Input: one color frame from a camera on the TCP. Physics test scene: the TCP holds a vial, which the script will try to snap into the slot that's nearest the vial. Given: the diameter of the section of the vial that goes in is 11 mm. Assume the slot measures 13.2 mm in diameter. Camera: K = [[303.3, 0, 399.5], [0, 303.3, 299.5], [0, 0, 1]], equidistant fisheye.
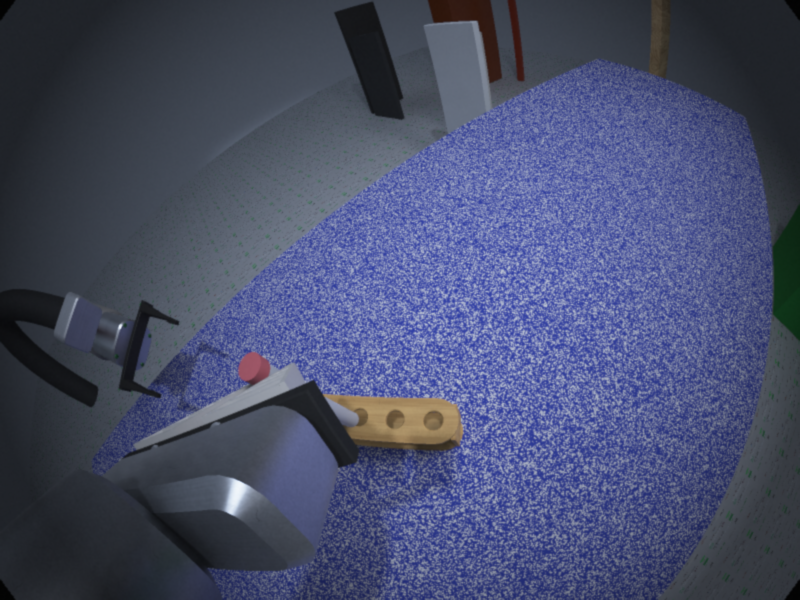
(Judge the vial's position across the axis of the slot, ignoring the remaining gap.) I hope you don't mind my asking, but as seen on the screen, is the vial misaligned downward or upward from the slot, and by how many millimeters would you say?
Downward, 4.0 mm
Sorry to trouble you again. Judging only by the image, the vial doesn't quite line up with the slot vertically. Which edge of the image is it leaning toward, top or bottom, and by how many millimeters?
Bottom, 4.0 mm
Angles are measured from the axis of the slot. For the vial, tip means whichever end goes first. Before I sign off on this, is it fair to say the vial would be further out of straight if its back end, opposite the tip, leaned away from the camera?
Yes
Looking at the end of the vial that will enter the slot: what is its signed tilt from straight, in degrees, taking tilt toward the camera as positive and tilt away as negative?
2°
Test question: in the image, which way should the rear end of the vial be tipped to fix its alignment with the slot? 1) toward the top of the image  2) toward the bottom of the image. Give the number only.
1
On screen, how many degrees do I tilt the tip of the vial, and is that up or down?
2°, down
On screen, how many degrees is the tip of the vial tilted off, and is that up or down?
2°, up
